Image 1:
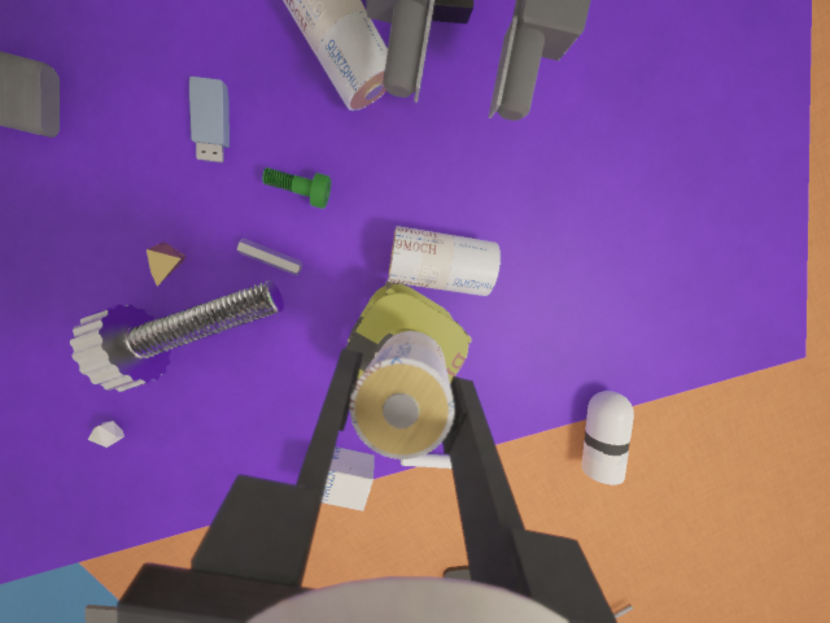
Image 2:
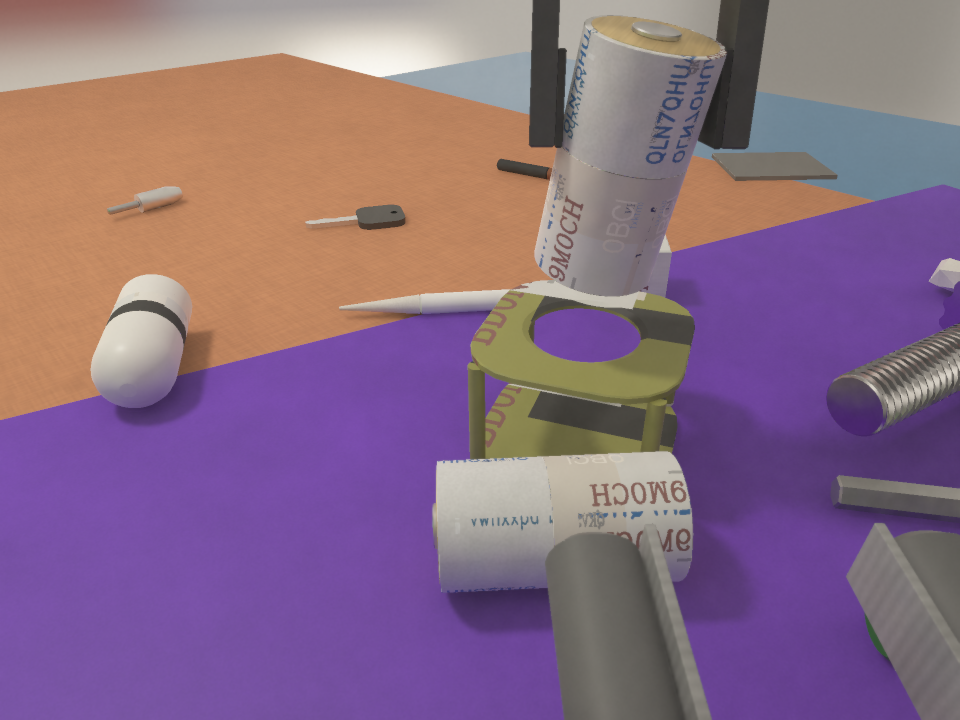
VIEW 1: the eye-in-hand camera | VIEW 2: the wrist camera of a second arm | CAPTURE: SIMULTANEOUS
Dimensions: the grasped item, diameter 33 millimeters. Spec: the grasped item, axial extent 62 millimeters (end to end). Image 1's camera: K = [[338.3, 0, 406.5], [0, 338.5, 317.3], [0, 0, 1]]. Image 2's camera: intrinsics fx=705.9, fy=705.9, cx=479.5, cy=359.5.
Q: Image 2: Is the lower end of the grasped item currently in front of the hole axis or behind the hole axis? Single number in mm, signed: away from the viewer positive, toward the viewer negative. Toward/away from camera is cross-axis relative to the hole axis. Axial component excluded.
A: -6
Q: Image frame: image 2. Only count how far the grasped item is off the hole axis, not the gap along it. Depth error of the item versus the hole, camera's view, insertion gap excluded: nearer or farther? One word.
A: nearer
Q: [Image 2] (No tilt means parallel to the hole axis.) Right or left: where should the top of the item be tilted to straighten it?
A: left
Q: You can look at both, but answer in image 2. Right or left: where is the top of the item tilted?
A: right
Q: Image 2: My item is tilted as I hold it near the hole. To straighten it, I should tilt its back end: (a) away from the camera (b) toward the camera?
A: a
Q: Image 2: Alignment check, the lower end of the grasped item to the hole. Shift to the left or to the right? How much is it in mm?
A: left, 1 mm
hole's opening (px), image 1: (405,358)
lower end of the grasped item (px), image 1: (411,364)
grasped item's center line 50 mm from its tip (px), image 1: (403,398)
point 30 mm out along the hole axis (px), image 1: (408,379)
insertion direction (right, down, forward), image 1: [-0.06, -0.23, 0.97]
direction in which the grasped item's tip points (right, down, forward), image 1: [0.06, -0.10, 0.99]
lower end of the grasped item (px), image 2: (591,264)
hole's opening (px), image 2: (584,329)
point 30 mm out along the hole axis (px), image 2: (591,237)
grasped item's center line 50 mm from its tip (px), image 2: (642,83)
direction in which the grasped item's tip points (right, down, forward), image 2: [-0.14, 0.77, 0.62]
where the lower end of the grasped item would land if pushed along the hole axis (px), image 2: (585,338)
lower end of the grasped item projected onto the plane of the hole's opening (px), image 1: (407,348)
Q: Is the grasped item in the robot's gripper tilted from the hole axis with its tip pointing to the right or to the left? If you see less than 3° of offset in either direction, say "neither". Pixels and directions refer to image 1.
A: right
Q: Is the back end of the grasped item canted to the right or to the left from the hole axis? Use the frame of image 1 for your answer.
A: left
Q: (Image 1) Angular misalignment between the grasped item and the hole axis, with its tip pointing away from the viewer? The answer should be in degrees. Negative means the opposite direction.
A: +9
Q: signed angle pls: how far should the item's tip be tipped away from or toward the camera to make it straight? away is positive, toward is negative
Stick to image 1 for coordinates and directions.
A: -9°
